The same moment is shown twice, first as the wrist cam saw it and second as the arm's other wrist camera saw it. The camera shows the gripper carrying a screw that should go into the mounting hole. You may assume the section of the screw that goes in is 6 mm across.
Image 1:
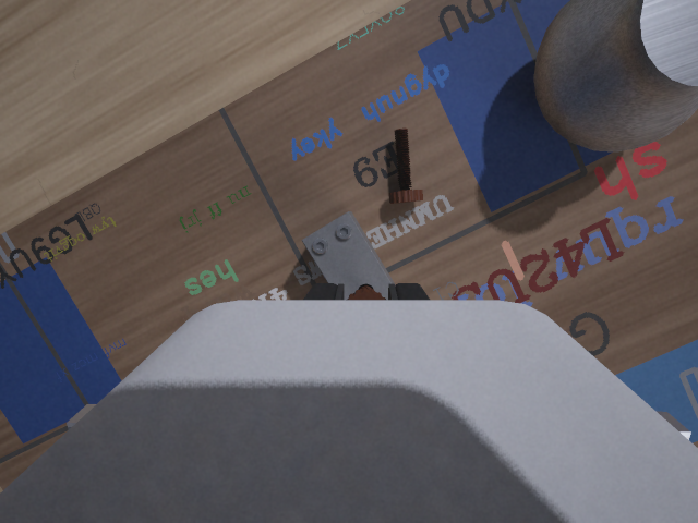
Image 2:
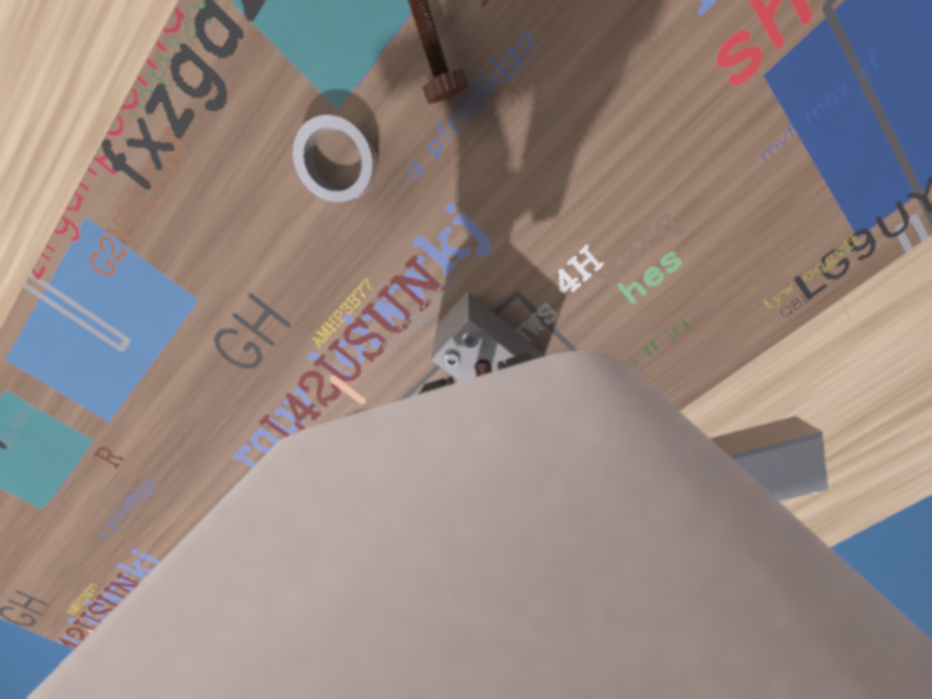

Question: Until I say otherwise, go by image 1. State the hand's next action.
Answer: It's lined up and straight, so guide it straight in.
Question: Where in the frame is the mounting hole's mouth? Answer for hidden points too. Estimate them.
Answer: [365, 292]
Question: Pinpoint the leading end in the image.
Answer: [365, 293]
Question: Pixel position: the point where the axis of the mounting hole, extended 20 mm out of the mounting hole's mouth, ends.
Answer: [365, 305]
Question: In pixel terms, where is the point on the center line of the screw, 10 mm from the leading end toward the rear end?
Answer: [365, 299]
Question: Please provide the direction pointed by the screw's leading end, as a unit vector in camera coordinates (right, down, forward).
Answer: [0.04, -0.14, 0.99]
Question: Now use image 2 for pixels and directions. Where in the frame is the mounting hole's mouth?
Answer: [483, 367]
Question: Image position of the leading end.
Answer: [483, 369]
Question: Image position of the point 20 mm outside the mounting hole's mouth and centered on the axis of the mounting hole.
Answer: [485, 396]
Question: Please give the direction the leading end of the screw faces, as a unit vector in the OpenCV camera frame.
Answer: [0.00, -0.41, 0.91]
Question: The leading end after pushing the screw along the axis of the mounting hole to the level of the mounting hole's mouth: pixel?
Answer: [483, 367]
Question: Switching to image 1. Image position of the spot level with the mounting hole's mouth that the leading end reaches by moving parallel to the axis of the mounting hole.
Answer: [365, 292]
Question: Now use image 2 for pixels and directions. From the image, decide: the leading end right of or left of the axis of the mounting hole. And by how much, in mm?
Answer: 0.0 mm
